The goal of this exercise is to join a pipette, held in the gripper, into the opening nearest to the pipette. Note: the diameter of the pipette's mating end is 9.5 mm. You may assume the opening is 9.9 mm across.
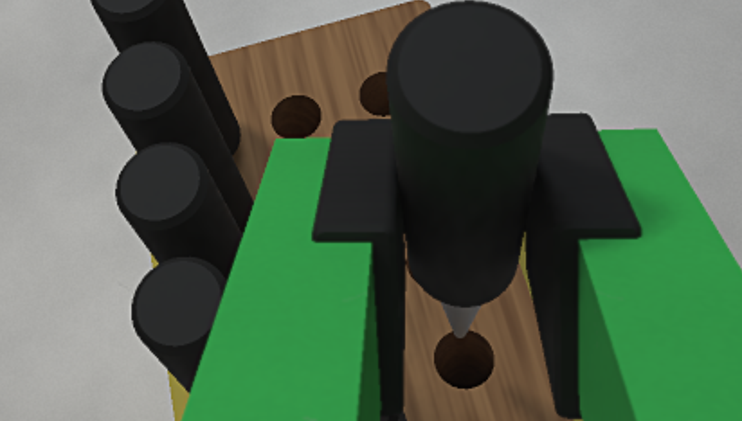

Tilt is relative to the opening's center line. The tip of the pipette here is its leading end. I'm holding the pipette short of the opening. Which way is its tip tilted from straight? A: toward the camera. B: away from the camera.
B
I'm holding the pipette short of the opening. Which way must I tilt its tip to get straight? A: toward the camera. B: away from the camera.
A
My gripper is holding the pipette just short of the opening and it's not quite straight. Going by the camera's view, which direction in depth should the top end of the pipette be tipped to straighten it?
Away from the camera
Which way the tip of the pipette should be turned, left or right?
It should be turned to the right.
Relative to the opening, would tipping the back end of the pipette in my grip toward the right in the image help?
No
